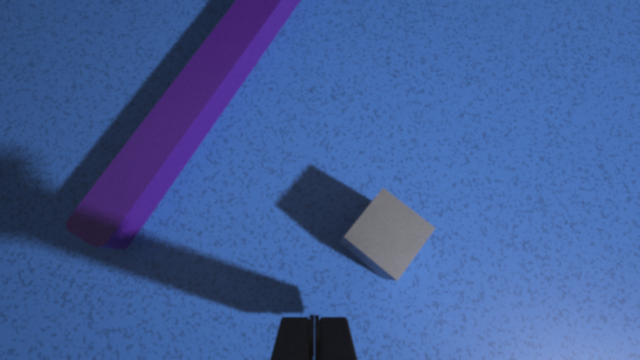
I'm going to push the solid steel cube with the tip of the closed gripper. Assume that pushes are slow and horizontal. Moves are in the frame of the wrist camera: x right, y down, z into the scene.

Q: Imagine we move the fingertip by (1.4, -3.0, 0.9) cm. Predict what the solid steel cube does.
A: It slides, and turns clockwise by about 10° (seen from above).
